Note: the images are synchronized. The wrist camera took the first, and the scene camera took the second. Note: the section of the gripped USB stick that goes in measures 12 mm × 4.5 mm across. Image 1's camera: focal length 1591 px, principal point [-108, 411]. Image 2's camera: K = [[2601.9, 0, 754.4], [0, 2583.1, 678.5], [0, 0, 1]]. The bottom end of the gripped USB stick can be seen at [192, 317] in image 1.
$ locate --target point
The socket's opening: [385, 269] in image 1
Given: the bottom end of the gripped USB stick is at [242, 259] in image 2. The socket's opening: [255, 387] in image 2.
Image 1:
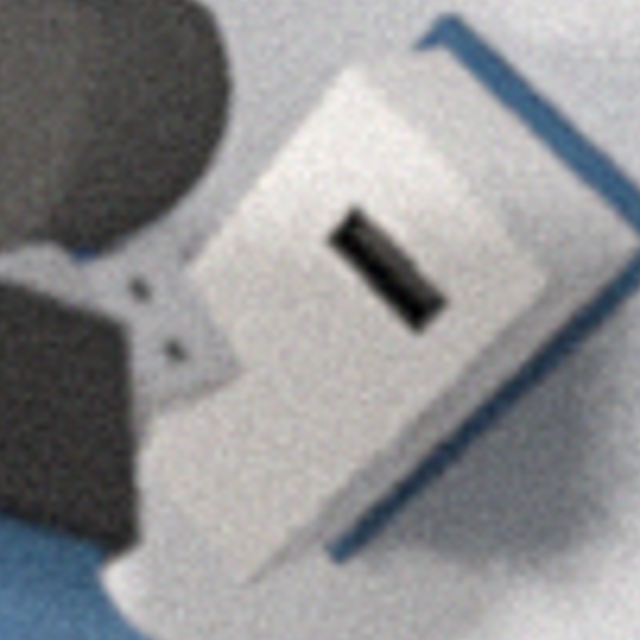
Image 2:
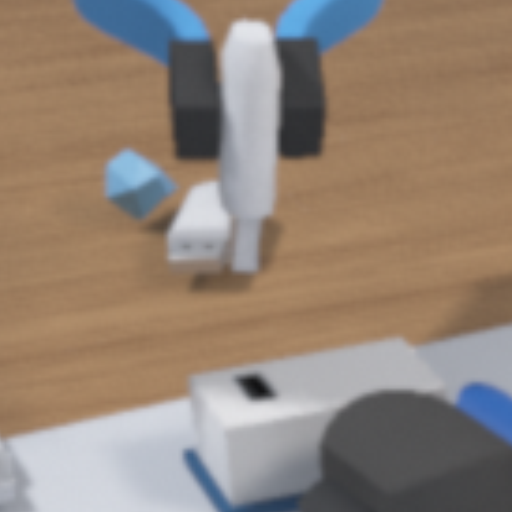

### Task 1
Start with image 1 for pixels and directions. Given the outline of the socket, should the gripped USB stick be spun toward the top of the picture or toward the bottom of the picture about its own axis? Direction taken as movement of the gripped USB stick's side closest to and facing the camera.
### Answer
Up
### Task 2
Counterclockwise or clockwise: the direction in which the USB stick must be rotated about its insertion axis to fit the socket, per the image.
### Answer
counterclockwise
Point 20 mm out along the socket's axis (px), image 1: [261, 313]
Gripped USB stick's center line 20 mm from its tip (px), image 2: [246, 163]
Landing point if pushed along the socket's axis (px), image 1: [376, 255]
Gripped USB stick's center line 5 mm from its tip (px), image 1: [147, 332]
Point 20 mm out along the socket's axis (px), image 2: [246, 295]
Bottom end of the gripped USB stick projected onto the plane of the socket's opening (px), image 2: [256, 390]
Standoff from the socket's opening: 28.3 mm
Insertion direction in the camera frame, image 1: [0.70, -0.24, 0.67]
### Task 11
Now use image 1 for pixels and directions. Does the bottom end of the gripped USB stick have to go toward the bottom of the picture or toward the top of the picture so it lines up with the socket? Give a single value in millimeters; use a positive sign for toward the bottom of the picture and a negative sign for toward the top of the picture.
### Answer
+1.5
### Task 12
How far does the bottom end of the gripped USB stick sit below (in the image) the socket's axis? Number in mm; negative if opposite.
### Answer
-1.5
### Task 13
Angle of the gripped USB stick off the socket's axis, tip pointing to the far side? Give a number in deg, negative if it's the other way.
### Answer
-8
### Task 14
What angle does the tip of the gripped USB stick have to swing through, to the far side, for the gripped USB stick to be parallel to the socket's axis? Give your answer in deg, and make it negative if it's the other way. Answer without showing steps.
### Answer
+8
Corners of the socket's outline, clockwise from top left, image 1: [355, 200], [452, 301], [416, 339], [321, 239]
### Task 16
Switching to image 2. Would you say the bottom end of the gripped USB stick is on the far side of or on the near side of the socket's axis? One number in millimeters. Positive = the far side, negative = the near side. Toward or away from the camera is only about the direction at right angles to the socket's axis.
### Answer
-1.5
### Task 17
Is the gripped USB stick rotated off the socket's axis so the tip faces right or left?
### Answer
Left
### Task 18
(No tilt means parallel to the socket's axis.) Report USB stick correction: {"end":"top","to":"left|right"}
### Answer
{"end":"top","to":"left"}
